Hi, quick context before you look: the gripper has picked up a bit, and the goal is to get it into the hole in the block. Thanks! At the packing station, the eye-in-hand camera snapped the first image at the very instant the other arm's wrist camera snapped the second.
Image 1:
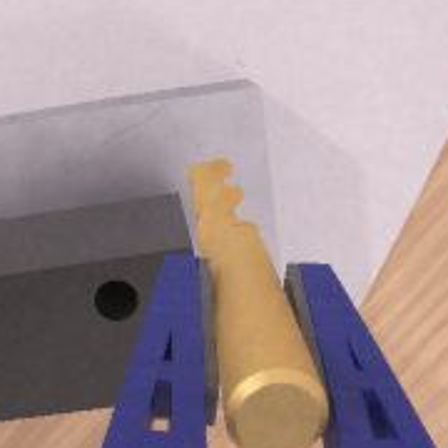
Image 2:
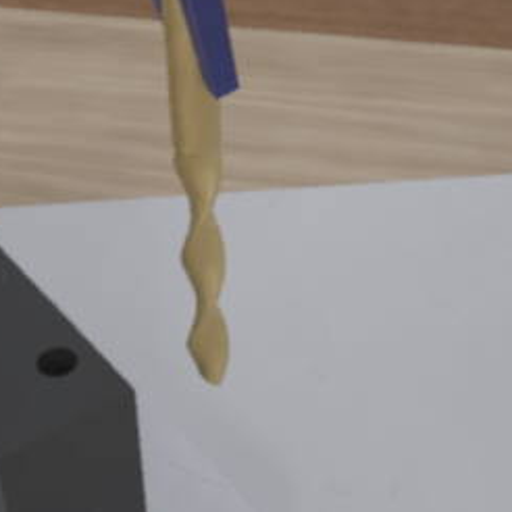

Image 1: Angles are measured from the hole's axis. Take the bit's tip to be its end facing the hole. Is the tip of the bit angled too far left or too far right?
Too far right
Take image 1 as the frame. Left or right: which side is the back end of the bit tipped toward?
Left
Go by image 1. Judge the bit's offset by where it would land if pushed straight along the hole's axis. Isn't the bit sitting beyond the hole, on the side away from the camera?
No
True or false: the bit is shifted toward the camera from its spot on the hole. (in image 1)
True
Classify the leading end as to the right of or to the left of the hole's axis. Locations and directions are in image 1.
Right
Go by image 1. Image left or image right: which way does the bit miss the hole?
Image right
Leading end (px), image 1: (210, 170)
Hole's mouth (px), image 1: (116, 300)
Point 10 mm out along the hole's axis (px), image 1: (115, 316)
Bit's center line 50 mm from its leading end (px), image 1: (227, 232)
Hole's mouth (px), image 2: (57, 362)
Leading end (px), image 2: (209, 372)
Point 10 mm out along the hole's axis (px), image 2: (52, 332)
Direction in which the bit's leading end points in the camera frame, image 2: [0.10, 0.74, 0.67]
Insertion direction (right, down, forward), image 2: [0.08, 0.72, 0.69]
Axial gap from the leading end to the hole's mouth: 0.3 mm
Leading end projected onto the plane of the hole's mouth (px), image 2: (209, 373)
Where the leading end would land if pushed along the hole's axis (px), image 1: (210, 170)
